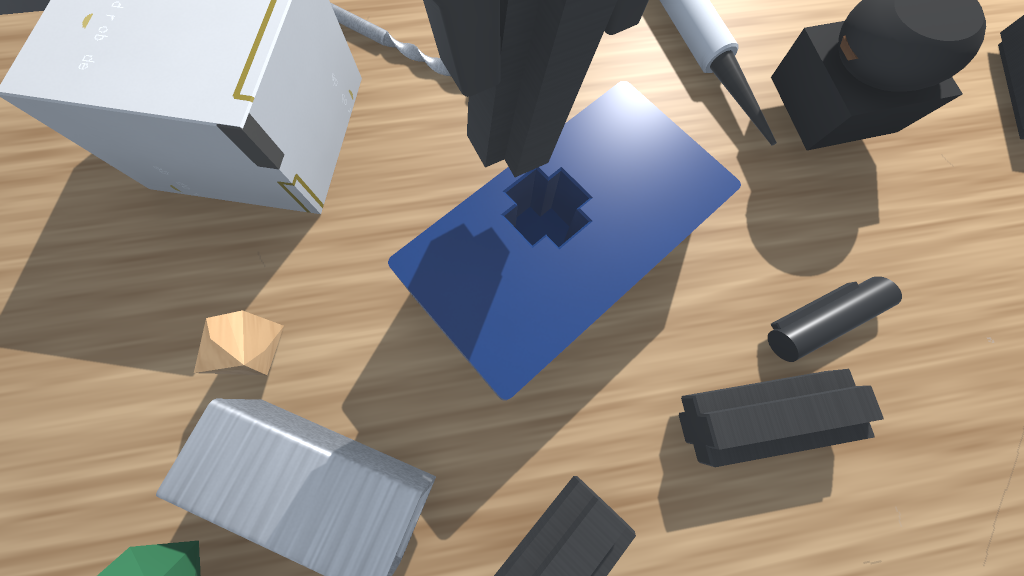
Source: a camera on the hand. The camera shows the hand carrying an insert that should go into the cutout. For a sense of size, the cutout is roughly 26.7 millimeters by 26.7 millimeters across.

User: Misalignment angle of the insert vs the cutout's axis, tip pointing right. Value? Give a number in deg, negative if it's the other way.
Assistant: -6
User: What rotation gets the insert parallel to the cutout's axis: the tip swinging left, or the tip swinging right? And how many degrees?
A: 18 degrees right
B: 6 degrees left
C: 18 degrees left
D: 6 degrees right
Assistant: D
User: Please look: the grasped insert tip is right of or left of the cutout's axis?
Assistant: left
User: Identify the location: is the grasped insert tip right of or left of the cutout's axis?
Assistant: left
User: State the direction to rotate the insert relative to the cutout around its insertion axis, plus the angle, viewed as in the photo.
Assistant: counterclockwise, 13°
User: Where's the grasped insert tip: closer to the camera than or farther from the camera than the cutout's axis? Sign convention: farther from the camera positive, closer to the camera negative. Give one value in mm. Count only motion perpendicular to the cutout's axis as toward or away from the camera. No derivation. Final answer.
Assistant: 8
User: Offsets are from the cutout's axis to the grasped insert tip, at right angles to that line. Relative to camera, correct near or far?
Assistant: Near
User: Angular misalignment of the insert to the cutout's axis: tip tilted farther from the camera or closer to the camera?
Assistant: farther
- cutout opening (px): (547, 206)
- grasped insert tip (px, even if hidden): (511, 137)
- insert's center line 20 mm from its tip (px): (522, 91)
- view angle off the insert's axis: 34 degrees
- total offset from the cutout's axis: 16 mm
